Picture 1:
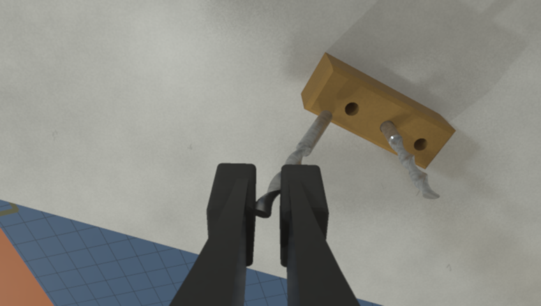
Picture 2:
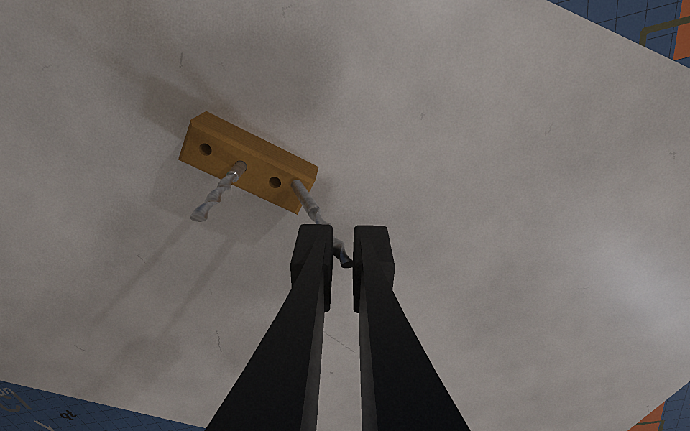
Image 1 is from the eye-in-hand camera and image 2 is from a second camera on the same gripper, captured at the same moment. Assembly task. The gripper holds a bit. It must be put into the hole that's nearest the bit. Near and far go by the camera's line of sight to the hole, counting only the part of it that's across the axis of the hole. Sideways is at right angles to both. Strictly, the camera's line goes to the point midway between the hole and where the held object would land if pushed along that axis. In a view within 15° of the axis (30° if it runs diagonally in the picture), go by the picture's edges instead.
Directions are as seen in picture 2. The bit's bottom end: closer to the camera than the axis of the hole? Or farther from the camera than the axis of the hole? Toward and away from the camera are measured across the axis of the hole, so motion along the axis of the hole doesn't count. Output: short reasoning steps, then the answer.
Picture 2: leading end at (296, 184), hole at (274, 182)
Picture 1: leading end at (326, 116), hole at (351, 109)
Let g be the gap along the axis, d the offset away from picture 2's camera, and s the offset to the right in picture 2
s ≈ 7.9 mm
In picture 2 it looks -3.1 mm out along the axis: 0.43 g + 0.9 d - 0.06 s = -3.1
In picture 1 it looks -1.8 mm out along the axis: 0.41 g - 0.52 d - 0.75 s = -1.8
Solving: g = 4.0 mm, d = -4.8 mm
So: closer

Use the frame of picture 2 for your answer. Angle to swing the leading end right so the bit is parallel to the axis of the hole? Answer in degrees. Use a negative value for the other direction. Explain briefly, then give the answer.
Leading end at (296, 184)
50 mm back along its center line: (338, 248)
If it were straight, that would be at (269, 256)
The difference has a component of 59.3 px right
At about 3.67 px/mm, that's 59.3 / 3.67 = 16.2 mm
Its back end leans asin(16.2 / 50) = 19° that way, so its leading end points left
So: +19

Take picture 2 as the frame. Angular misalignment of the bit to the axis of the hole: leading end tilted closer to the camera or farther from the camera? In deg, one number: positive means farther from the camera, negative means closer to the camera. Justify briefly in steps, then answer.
Leading end at (296, 184)
50 mm back along its center line: (338, 248)
If it were straight, that would be at (269, 256)
The difference has a component of 26.9 px closer to the camera
At about 3.11 px/mm, that's 26.9 / 3.11 = 8.6 mm
Its back end leans asin(8.6 / 50) = 10° that way, so its leading end points farther from the camera
So: +10

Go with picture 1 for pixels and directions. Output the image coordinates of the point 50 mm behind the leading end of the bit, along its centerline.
(273, 193)

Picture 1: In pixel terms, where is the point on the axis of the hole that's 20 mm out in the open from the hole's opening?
(364, 133)

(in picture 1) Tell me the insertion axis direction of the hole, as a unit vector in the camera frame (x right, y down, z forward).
[-0.01, -0.46, 0.89]

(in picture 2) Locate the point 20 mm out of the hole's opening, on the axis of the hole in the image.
(263, 204)

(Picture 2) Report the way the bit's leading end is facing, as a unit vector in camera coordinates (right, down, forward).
[-0.35, -0.42, 0.84]

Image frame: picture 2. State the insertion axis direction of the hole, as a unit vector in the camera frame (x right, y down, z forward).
[0.02, -0.46, 0.89]

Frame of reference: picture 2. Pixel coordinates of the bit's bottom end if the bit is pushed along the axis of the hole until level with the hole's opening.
(297, 180)

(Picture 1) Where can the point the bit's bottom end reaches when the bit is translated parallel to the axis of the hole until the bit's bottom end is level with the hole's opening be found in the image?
(324, 111)
